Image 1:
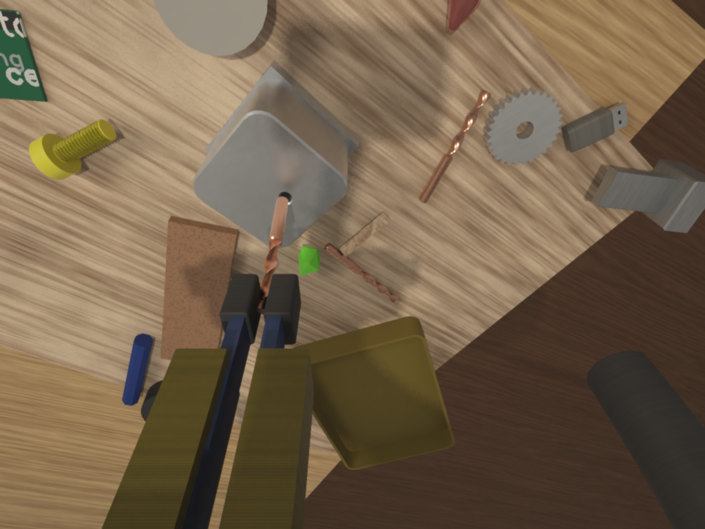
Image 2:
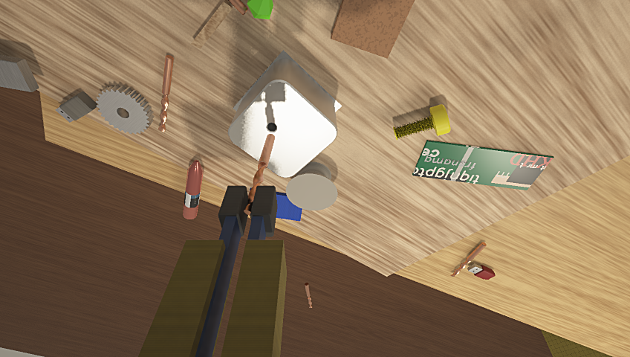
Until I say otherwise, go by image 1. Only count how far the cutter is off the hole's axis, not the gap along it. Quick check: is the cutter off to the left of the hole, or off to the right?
It's off to the left.
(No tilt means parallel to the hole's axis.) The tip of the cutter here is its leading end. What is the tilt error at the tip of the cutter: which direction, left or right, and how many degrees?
Left, 2°
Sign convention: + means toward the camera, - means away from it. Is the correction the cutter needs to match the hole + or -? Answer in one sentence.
The correction is -.
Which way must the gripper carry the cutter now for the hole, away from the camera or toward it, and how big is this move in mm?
Away from the camera, 2.9 mm.
